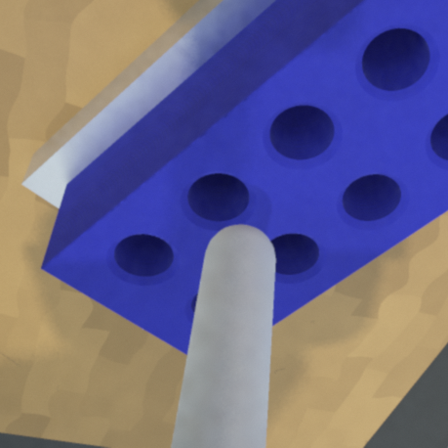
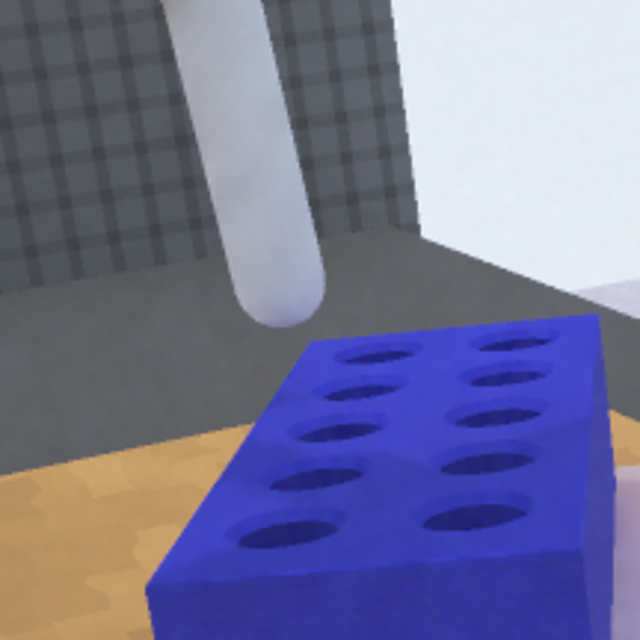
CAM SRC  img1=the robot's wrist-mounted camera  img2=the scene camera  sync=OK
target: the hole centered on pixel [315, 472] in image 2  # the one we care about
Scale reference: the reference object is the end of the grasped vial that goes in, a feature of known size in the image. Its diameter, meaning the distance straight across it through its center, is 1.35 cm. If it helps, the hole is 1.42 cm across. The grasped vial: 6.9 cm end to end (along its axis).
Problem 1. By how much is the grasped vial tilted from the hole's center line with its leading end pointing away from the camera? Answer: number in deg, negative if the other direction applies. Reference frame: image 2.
3
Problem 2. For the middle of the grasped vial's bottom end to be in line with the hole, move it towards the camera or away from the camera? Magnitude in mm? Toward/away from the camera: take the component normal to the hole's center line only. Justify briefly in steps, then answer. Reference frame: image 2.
Image 2: leading end at (290, 324), hole at (315, 472)
Image 1: leading end at (243, 236), hole at (218, 202)
Let g be the gap along the axis, d the offset away from image 2's camera, and s the offset to the right in image 2
s ≈ -0.3 mm
In image 2 it looks 22.6 mm out along the axis: 0.96 g + 0.27 d = 22.6
In image 1 it looks 6.8 mm out along the axis: 0.63 g - 0.65 d + 0.43 s = 6.8
Solving: g = 20.9 mm, d = 9.6 mm
=> 9.6 mm towards
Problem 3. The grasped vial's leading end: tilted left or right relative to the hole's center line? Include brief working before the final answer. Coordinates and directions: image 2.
Leading end at (290, 324)
30 mm back along its center line: (242, 127)
If it were straight, that would be at (258, 122)
The difference has a component of 17.1 px left
At about 6.97 px/mm, that's 17.1 / 6.97 = 2.5 mm
Its tail end leans asin(2.5 / 30) = 5° that way, so its leading end points right
=> right
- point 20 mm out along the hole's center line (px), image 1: (217, 263)
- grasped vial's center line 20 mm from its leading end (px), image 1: (234, 312)
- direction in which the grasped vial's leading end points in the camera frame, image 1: [0.00, -0.60, 0.80]
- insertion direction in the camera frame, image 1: [-0.10, -0.61, 0.79]
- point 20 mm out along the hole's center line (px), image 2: (295, 342)
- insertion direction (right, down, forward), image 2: [0.11, 0.94, 0.33]
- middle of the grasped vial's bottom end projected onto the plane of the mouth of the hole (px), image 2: (310, 456)
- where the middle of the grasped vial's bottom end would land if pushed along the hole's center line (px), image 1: (241, 174)
